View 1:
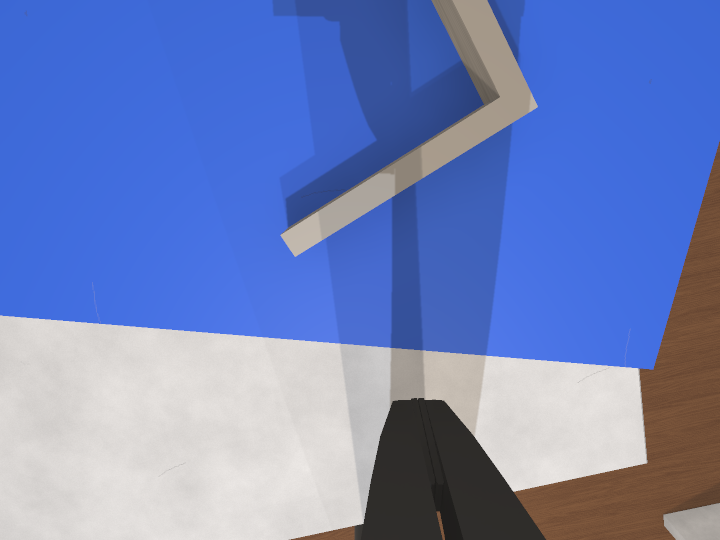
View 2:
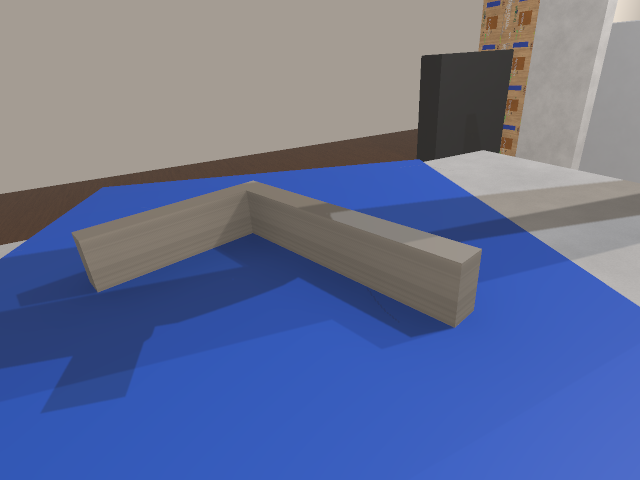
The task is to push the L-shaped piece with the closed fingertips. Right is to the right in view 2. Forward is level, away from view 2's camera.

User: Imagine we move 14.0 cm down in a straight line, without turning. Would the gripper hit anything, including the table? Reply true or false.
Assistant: false
